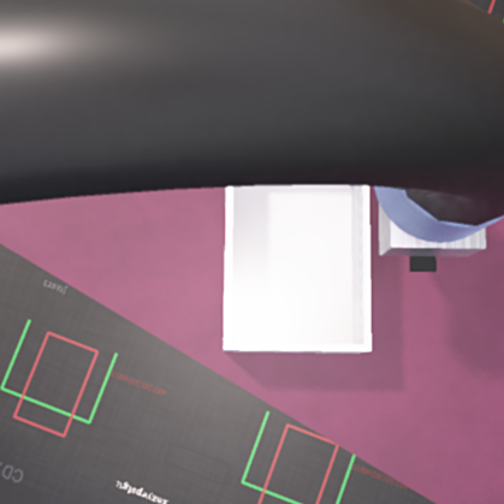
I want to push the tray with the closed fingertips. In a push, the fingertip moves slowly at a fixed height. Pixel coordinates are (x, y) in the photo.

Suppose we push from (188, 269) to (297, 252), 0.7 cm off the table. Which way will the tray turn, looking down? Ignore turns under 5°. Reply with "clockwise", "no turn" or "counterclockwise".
no turn
